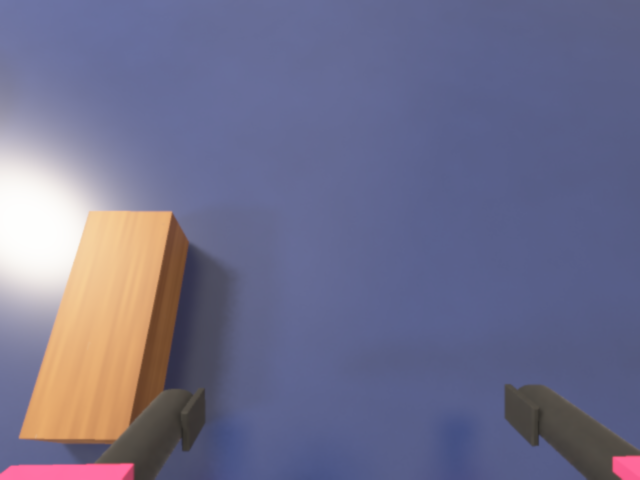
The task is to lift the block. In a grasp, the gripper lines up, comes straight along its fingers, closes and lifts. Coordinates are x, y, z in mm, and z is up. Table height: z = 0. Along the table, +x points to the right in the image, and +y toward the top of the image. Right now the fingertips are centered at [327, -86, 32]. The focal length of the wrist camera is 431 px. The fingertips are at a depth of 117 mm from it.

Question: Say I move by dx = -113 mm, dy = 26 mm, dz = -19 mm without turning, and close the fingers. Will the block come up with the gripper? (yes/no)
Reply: no
